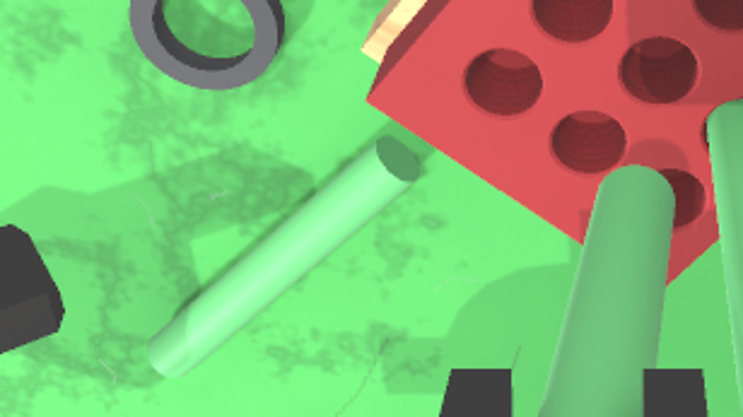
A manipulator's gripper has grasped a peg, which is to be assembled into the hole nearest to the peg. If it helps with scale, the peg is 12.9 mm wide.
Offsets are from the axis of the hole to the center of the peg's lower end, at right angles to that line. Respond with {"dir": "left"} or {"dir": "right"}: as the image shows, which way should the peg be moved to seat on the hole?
{"dir": "right"}
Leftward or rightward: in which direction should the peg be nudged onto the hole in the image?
Rightward
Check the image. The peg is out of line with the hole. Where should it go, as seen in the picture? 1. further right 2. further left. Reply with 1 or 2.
1
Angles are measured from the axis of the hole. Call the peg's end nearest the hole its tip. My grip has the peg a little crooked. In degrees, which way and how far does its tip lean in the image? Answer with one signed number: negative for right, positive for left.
-5.1°
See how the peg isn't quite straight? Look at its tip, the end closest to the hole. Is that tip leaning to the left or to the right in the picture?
Right
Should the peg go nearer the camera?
Yes
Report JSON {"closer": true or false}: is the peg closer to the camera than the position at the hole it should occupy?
{"closer": false}
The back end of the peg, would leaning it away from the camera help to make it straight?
Yes
